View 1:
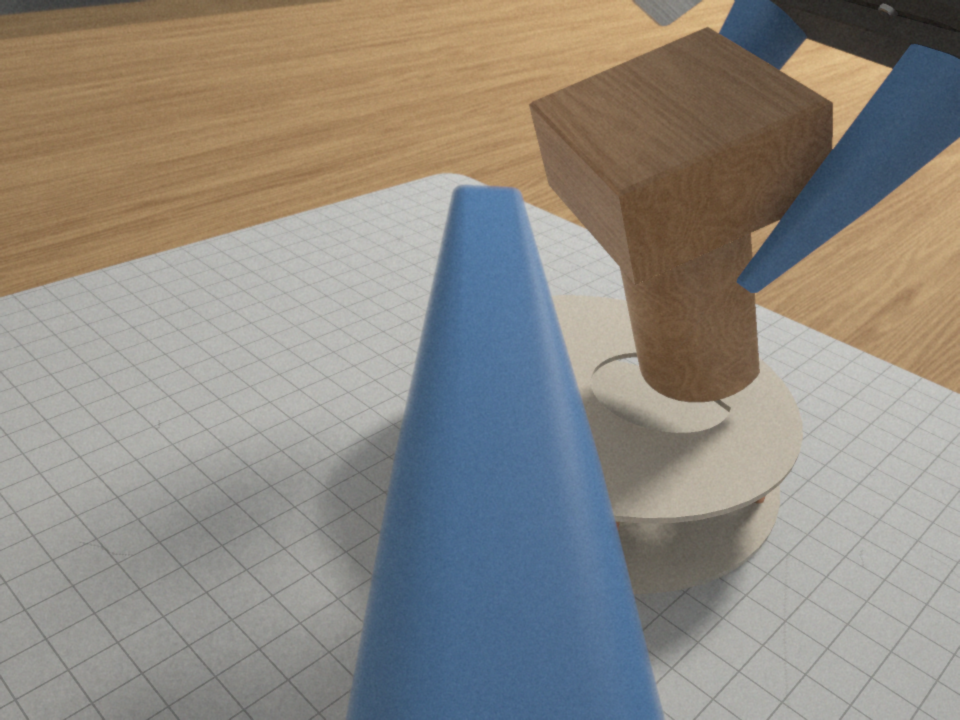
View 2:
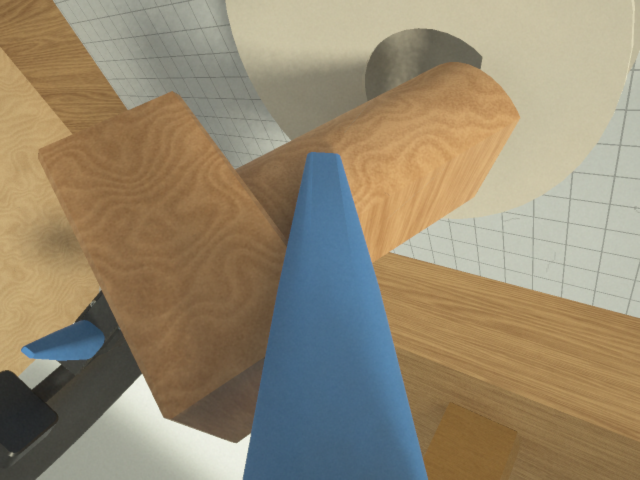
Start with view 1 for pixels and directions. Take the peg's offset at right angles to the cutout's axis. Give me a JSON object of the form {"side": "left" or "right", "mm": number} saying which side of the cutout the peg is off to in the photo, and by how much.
{"side": "right", "mm": 10.4}

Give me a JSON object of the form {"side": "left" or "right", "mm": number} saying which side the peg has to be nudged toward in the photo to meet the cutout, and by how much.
{"side": "left", "mm": 10.4}

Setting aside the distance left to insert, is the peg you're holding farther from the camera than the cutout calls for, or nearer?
Farther

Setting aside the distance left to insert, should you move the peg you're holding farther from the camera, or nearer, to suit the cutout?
Nearer

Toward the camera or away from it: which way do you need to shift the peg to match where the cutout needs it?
Toward

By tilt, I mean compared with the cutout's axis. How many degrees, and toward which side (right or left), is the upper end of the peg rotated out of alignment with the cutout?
15° to the left

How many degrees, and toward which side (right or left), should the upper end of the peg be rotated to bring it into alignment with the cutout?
15° to the right

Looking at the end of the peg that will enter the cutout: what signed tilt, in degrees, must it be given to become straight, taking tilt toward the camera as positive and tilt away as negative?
17°

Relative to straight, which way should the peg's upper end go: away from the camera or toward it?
Its upper end should go away from the camera.

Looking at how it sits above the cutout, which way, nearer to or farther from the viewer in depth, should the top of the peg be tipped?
Away from the viewer

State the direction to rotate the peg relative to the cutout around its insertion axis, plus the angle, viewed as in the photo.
counterclockwise, 13°

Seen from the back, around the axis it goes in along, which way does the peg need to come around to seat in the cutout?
Counterclockwise

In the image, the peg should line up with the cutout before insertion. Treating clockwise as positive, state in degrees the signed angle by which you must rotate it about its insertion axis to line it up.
-13°
